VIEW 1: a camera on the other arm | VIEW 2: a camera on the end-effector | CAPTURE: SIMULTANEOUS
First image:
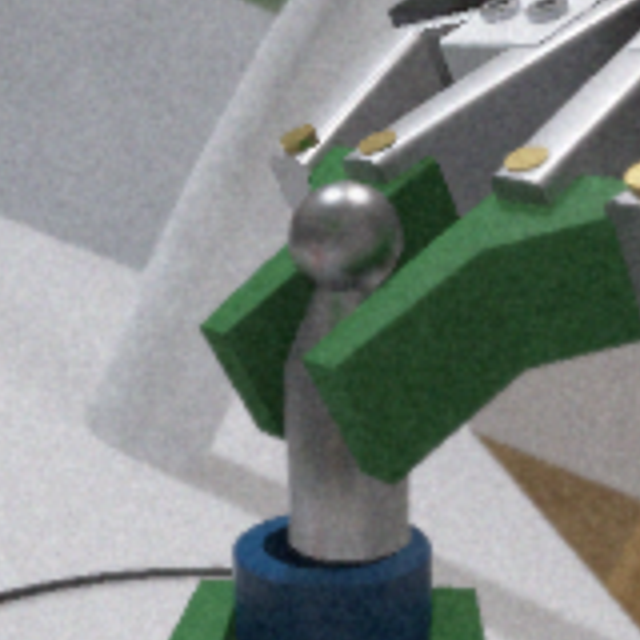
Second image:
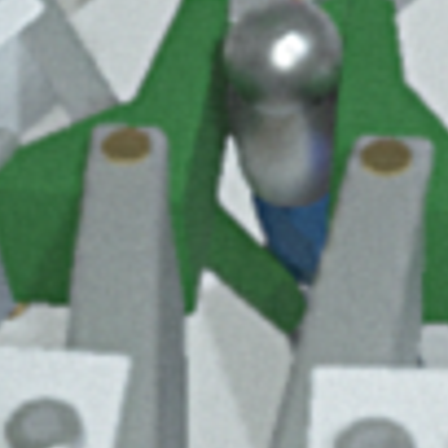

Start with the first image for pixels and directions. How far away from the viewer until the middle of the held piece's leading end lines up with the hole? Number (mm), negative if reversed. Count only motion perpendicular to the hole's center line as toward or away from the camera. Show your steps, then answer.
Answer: The first image: leading end at (350, 542), hole at (331, 542)
The second image: leading end at (290, 156), hole at (343, 184)
Let g be the gap along the axis, d the offset away from the first image's camera, and s the offset to the right in the first image
s ≈ 2.0 mm
In the first image it looks 0.0 mm out along the axis: 0.93 g + 0.37 d = 0.0
In the second image it looks 3.7 mm out along the axis: 0.28 g - 0.68 d - 0.68 s = 3.7
Solving: g = 2.5 mm, d = -6.4 mm
Answer: +6.4

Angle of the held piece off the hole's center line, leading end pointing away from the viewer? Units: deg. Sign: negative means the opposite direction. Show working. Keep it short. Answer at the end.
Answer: If it were straight, the held piece would be seen about 68° from end-on
It's seen about 70° from end-on
Its back end leans 70 - 68 = 2° away from the viewer, so its leading end points toward the viewer
Answer: -2

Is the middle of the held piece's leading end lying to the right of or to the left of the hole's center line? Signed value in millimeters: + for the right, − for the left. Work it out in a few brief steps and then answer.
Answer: Leading end at (350, 542), hole at (331, 542)
Gap along the axis ≈ 2.5 mm
Pushed straight in, it lands at (350, 564)
Its miss has a component of 18.5 px to the right
Scale that way ≈ 9.11 px/mm
Offset = 18.5 / 9.11 = 2.0 mm
Answer: +2.0
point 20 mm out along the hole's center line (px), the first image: (330, 367)
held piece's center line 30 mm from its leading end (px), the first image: (345, 258)
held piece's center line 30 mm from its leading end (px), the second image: (284, 63)
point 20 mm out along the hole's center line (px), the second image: (339, 130)
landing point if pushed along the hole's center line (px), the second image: (292, 163)

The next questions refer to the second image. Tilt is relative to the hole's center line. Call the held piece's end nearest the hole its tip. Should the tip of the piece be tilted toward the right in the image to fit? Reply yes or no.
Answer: yes
